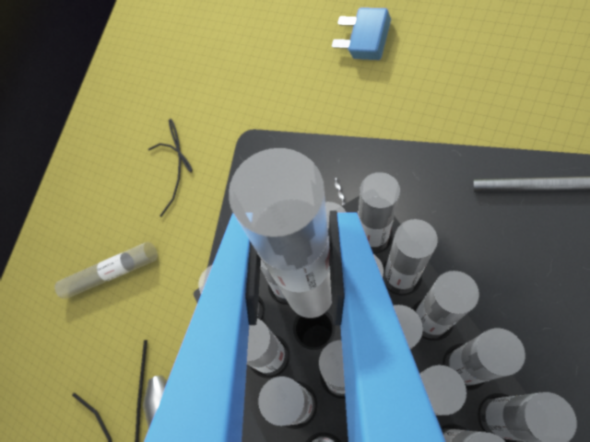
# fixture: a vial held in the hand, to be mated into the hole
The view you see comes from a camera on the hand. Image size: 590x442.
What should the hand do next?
Swing the vial's tail end 3° toward the top of the picture, pivoting on its tip. Move the vial 3 mm to the left and 1 mm toward the bottom of the picture. Then slide it straight in.

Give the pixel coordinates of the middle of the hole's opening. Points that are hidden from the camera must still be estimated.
[314, 328]

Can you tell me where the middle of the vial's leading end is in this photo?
[310, 295]

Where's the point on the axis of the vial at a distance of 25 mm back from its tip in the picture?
[306, 283]

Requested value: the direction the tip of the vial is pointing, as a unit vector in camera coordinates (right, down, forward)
[0.09, 0.33, 0.94]

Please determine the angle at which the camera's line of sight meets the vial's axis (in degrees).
11

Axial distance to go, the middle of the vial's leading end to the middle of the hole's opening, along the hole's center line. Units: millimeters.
Can't tell exactly from nearly end-on: roughly 74 to 103 mm. A side view would settle it.

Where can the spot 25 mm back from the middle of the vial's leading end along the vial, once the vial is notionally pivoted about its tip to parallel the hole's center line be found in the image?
[306, 279]

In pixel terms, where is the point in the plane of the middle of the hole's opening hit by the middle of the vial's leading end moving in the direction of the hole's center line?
[319, 326]

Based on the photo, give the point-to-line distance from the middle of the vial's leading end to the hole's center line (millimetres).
3
